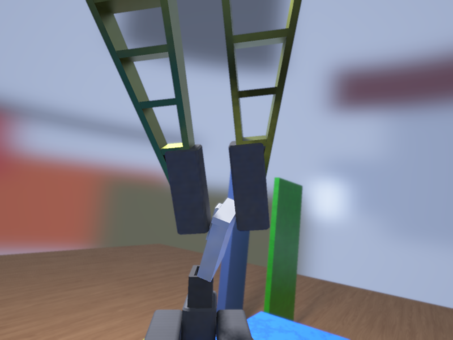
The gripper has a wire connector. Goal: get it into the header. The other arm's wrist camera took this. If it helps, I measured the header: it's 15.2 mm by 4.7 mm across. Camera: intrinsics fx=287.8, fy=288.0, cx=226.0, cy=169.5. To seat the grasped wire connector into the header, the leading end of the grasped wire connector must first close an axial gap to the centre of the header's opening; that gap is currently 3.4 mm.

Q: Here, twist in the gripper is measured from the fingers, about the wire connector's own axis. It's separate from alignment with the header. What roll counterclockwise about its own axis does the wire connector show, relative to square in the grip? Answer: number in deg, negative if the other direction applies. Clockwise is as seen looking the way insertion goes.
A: -10

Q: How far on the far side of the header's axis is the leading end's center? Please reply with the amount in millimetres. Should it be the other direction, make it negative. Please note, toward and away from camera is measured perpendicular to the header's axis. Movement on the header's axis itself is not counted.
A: -9

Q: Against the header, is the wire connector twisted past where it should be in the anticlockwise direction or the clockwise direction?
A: clockwise

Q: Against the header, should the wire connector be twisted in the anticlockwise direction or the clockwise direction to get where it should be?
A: anticlockwise

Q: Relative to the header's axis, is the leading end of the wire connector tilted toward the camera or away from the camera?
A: Away

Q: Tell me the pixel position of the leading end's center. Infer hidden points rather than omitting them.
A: (210, 266)

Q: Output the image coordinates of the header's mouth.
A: (202, 270)

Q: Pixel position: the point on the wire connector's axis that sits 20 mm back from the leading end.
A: (227, 212)

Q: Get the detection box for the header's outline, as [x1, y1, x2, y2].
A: [193, 266, 209, 275]

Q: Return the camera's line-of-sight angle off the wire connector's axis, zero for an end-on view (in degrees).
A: 55 degrees

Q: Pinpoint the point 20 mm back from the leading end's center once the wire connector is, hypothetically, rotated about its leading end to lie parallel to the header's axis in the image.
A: (213, 204)

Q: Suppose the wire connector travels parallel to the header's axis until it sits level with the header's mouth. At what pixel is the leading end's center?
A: (210, 277)
